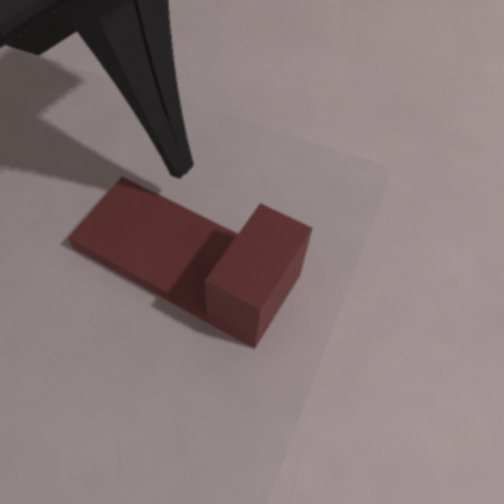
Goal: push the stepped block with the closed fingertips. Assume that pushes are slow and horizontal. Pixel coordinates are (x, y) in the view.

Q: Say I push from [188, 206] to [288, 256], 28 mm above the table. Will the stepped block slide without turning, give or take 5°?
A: No
